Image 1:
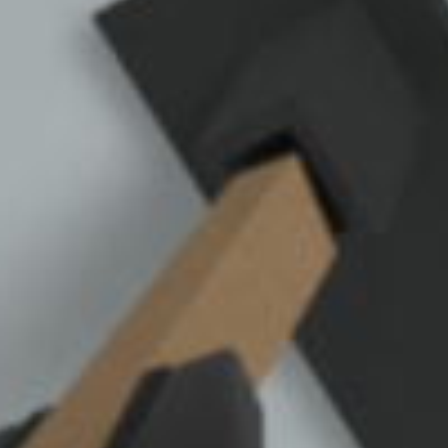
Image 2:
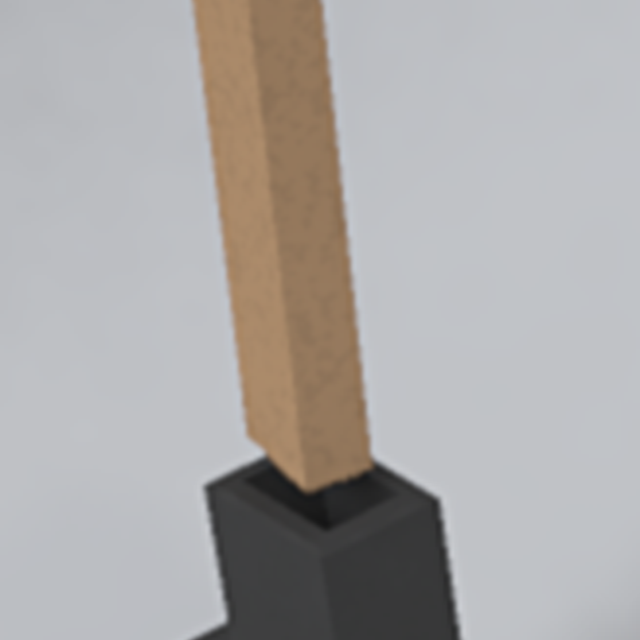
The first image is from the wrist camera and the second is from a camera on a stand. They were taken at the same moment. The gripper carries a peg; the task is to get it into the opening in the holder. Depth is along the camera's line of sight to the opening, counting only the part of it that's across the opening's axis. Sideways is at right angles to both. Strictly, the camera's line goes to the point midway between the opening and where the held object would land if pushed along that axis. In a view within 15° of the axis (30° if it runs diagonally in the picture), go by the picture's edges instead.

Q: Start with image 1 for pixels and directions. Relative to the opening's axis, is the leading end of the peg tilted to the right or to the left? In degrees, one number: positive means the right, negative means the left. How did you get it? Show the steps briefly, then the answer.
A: Leading end at [287, 212]
30 mm back along its center line: [196, 348]
If it were straight, that would be at [215, 362]
The difference has a component of 22.6 px to the left
At about 16.78 px/mm, that's 22.6 / 16.78 = 1.3 mm
Its back end leans asin(1.3 / 30) = 2° that way, so its leading end points to the right
So: 2

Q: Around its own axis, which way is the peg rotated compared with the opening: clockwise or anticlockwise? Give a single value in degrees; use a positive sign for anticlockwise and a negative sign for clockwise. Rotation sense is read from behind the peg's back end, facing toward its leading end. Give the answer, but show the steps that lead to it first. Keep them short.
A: Across its leading end, its midline runs from [269, 170] to [304, 254]
Matched to the opening, that would run from [263, 172] to [310, 251]
So it's rolled about 8° clockwise
So: -8
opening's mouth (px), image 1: [286, 195]
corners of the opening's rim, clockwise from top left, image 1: [221, 163], [289, 125], [351, 227], [283, 264]
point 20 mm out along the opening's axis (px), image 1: [241, 286]
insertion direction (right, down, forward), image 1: [0.02, -0.24, 0.97]
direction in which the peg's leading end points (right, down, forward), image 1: [0.06, -0.21, 0.98]
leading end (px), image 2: [310, 457]
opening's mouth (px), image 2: [320, 487]
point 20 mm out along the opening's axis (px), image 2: [277, 220]
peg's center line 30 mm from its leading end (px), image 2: [263, 53]
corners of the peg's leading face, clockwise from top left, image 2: [258, 443], [310, 424], [362, 472], [310, 491]
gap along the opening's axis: 1.9 mm
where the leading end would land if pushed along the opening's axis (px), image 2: [314, 482]
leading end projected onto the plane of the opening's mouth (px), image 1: [291, 204]

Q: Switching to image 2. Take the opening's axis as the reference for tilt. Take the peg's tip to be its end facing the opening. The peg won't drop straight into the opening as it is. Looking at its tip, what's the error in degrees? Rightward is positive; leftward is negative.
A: -2°

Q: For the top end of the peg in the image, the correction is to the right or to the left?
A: left

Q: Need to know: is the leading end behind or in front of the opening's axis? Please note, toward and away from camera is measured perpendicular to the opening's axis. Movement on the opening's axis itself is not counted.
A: behind

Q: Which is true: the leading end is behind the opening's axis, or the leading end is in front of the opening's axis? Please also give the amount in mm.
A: behind, 0.6 mm
